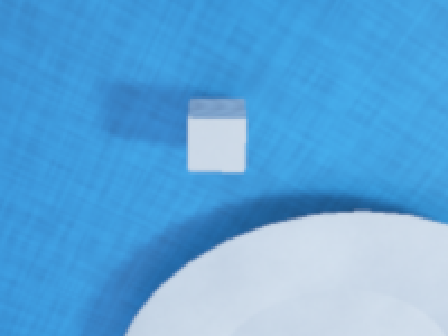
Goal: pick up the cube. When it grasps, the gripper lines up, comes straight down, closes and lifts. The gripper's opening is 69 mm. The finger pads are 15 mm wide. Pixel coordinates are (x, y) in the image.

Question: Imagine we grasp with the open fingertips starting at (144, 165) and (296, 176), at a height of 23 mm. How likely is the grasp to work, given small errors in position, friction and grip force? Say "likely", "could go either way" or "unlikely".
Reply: could go either way
